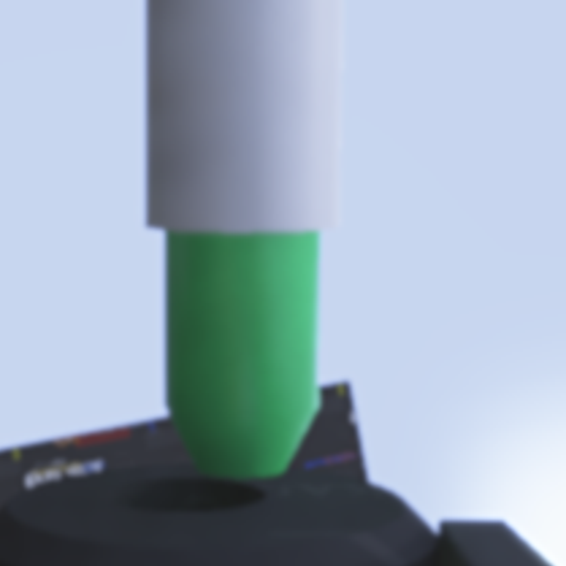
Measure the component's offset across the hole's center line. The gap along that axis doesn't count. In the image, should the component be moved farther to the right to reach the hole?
No
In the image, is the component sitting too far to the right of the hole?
Yes
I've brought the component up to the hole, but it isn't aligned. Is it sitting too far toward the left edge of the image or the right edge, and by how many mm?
The right edge, 4.6 mm
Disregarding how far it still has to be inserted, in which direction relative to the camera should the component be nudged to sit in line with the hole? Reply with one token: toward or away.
away
